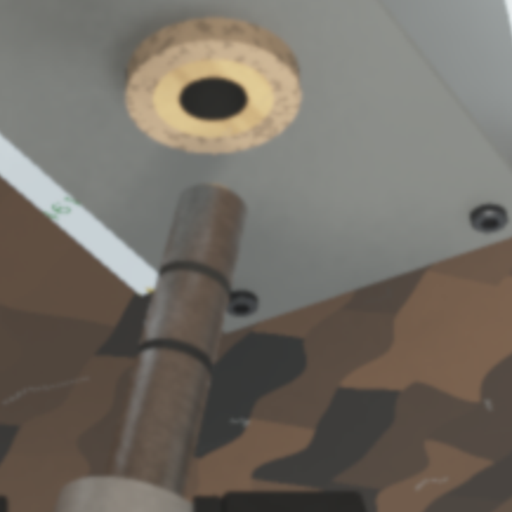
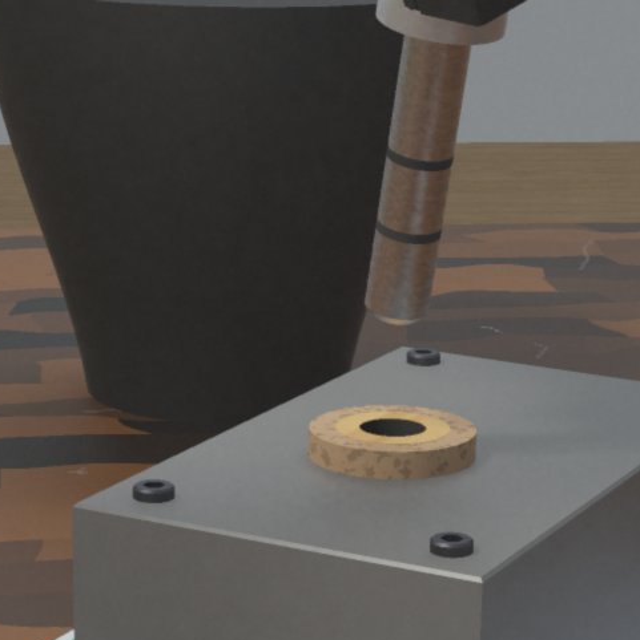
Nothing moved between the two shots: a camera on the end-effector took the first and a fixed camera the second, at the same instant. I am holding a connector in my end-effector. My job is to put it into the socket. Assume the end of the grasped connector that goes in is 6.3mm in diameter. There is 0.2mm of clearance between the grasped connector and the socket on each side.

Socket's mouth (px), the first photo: (213, 99)
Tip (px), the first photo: (215, 198)
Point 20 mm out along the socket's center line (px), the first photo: (217, 279)
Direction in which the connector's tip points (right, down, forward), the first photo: [0.22, -0.65, 0.73]
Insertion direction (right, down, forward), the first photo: [0.00, -0.67, 0.74]
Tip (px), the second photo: (395, 315)
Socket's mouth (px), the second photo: (392, 427)
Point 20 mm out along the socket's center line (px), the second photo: (398, 231)
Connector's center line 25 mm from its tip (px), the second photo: (432, 73)
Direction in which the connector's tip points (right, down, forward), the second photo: [-0.15, 0.87, 0.47]
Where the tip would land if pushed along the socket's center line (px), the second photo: (392, 427)
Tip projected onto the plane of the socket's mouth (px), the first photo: (213, 98)
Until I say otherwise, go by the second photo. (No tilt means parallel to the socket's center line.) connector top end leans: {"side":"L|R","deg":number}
{"side":"R","deg":7}
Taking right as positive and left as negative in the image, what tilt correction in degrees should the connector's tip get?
7°
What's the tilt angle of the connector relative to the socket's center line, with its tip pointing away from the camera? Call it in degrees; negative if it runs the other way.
11
